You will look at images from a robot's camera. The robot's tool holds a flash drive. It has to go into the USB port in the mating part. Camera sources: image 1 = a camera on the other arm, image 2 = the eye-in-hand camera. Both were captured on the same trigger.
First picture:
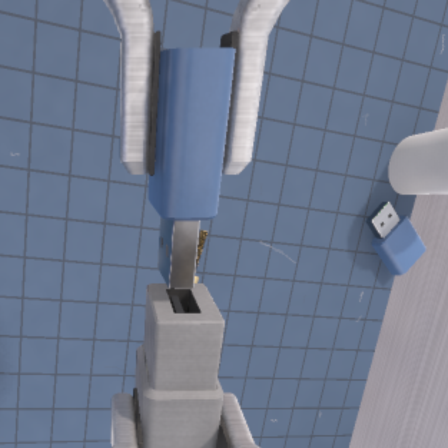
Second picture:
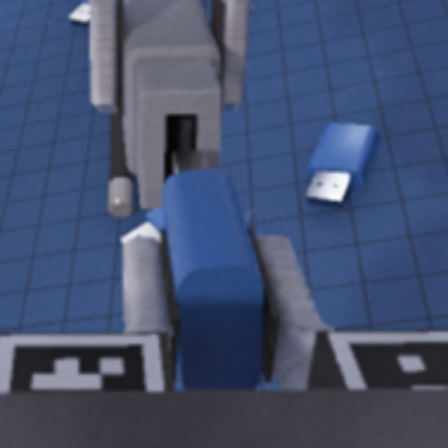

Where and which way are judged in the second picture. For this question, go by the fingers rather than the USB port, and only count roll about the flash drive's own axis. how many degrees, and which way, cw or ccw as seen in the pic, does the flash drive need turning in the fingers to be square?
5° cw

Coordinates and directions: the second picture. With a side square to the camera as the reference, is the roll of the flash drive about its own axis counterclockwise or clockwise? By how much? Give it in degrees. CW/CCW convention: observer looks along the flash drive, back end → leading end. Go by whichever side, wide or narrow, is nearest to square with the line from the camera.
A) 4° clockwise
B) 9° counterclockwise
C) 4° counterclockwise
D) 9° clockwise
D

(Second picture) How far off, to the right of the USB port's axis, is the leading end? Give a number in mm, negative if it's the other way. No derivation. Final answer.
0

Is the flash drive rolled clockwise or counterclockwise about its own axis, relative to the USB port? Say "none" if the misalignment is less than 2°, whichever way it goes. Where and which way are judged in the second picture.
Counterclockwise

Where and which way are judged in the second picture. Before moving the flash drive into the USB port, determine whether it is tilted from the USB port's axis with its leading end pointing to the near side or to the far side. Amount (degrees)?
0°

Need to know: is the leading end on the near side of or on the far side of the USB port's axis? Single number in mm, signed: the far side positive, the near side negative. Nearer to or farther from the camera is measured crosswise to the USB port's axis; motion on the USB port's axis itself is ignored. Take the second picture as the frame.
+4

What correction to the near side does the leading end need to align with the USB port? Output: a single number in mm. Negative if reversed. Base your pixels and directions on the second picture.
+4
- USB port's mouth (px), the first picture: (182, 300)
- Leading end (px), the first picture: (174, 277)
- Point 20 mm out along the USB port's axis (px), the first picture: (193, 180)
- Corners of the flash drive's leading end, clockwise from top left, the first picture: (157, 268), (180, 267), (194, 288), (168, 289)
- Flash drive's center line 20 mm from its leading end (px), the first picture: (183, 157)
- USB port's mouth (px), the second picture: (180, 152)
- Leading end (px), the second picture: (189, 187)
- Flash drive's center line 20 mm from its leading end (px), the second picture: (205, 264)
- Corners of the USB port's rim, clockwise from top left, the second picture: (164, 114), (198, 113), (195, 189), (163, 190)
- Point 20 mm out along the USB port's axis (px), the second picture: (195, 224)
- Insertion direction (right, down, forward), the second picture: [-0.01, -0.53, 0.85]
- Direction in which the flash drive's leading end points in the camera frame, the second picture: [-0.01, -0.53, 0.85]
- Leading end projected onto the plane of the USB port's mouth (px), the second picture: (187, 178)
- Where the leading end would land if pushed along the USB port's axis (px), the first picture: (173, 292)

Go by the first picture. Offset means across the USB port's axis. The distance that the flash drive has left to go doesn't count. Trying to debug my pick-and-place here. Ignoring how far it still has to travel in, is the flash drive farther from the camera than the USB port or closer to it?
Farther

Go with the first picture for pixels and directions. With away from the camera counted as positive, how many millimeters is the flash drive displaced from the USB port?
4 mm

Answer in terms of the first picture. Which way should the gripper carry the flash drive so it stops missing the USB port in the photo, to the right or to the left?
It should carry it to the right.

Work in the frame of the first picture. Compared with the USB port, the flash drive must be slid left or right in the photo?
Right
